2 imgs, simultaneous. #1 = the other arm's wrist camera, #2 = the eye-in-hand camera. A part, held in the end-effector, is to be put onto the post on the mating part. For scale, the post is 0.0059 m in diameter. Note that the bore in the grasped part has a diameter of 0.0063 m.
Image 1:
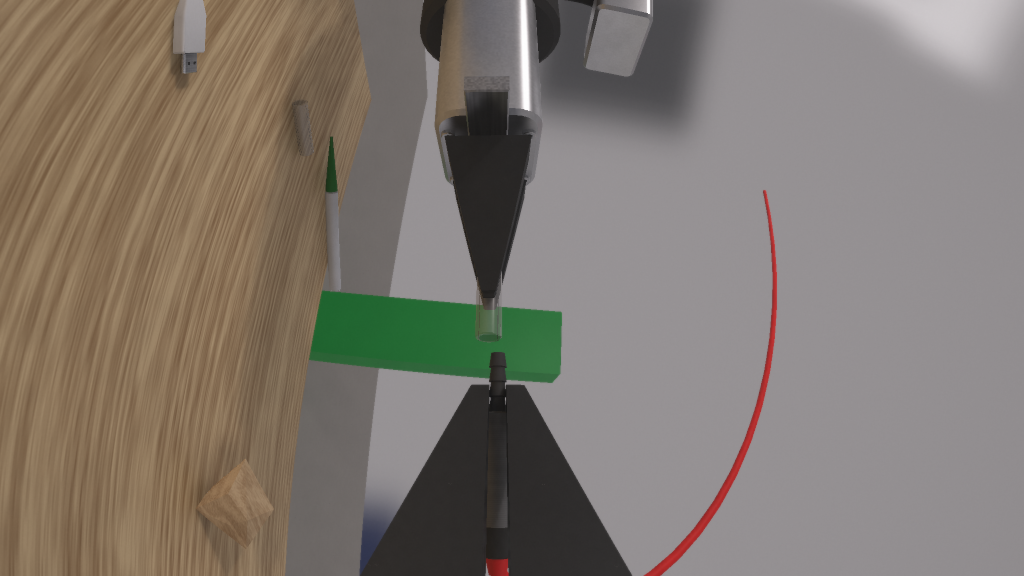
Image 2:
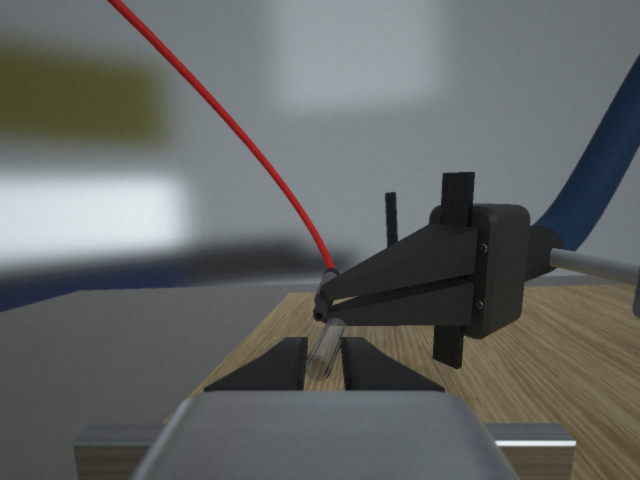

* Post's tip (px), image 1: (498, 353)
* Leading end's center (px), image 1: (488, 338)
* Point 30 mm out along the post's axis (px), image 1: (498, 270)
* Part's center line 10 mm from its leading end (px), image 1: (488, 309)
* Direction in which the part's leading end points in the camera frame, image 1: [0.00, 0.89, -0.46]
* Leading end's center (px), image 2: (336, 327)
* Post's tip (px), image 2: (318, 316)
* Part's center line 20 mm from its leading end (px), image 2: (325, 350)
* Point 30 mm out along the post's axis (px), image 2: (307, 350)
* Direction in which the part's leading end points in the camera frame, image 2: [0.22, -0.15, 0.96]
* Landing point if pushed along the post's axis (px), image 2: (336, 324)
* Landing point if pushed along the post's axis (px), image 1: (488, 348)
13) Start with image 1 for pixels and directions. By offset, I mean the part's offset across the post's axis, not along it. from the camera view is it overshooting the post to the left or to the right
to the left
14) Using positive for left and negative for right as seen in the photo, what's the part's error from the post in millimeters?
+3 mm
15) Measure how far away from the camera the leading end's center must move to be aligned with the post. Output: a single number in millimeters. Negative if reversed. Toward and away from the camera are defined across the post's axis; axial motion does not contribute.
7
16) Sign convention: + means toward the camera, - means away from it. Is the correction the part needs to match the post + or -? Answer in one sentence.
The correction is -.
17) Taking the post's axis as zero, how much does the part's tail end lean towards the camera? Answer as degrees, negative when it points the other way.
-7
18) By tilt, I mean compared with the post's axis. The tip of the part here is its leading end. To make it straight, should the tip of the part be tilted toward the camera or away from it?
The tip should be tilted 7° away from the camera.
